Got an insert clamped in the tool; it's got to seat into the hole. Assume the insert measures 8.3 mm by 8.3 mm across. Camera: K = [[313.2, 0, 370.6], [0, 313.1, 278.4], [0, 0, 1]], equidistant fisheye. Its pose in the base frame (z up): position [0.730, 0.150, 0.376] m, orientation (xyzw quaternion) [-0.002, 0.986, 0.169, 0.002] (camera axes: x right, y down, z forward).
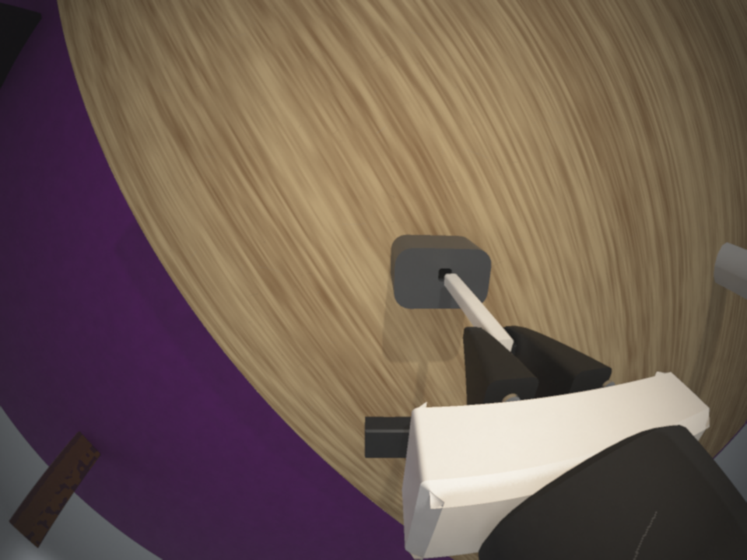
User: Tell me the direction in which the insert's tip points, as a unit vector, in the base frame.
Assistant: [0.05, -0.01, -1.00]
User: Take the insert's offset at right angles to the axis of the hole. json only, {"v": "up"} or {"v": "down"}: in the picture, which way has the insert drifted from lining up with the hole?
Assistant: {"v": "down"}
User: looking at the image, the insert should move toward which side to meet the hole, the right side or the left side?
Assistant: the left side
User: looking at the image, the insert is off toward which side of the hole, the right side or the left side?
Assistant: the right side
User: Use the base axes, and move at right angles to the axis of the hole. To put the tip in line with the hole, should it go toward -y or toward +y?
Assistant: -y
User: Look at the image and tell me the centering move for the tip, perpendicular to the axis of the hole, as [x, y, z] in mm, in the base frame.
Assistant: [2.4, -1.2, 0.0]
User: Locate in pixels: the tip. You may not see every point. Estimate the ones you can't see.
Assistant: (450, 280)
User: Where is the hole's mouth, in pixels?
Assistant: (445, 274)
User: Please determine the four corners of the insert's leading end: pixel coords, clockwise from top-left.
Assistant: (445, 274), (457, 273), (456, 286), (443, 286)
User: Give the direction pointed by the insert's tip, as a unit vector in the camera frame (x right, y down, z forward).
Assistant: [-0.05, -0.34, 0.94]
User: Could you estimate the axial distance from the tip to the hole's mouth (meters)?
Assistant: 0.0066 m
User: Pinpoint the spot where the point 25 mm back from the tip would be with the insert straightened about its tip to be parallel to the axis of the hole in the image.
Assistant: (460, 295)
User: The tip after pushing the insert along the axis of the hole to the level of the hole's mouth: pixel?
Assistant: (448, 276)
